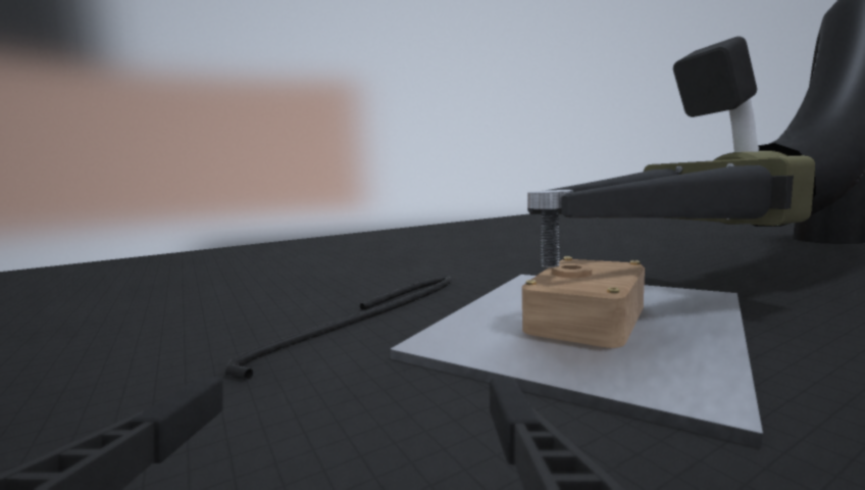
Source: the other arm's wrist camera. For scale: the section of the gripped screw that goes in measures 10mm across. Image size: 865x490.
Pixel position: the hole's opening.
[571, 267]

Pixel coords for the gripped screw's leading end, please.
[550, 266]

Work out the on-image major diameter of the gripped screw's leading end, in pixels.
18 px

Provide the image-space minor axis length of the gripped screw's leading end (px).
4 px

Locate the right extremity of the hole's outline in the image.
[582, 267]

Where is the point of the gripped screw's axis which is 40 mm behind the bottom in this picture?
[549, 193]

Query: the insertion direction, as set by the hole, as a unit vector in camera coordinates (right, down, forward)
[0.05, 0.99, 0.15]

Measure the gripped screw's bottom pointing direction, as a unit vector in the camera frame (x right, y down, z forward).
[0.05, 0.99, 0.15]

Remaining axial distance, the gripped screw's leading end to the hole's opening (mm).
2 mm

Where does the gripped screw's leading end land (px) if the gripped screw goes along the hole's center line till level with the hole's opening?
[550, 270]

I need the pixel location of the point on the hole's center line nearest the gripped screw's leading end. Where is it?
[571, 263]

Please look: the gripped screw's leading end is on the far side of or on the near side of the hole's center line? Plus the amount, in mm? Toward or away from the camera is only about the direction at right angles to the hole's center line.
Hard to tell from this view: somewhere between 18 mm to the near side and 6 mm to the near side. A closer look or another angle would help.

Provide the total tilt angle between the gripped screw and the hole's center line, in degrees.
0°
